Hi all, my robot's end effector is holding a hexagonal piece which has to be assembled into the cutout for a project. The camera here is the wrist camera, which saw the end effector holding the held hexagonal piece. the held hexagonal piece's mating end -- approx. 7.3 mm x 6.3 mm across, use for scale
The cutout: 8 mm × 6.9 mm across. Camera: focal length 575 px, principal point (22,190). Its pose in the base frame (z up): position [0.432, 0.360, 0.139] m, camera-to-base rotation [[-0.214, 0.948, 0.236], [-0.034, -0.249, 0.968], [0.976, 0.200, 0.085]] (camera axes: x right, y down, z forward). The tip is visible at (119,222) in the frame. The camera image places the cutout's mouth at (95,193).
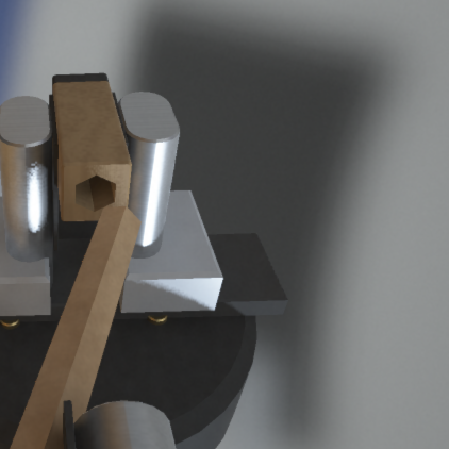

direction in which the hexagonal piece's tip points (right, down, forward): [0.33, -0.56, 0.76]
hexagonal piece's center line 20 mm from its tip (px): (88,311)
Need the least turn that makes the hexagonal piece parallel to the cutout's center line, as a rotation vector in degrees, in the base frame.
[-18, -8, -3]
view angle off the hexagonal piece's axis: 39.2°
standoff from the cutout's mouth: 8 mm
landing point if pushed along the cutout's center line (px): (112,192)
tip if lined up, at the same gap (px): (100,223)
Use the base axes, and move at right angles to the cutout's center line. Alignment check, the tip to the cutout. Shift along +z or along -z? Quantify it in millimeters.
-z, 3 mm
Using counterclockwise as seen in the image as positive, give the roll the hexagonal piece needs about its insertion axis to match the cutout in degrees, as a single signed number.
14.0
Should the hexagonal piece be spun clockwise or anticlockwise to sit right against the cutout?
anticlockwise
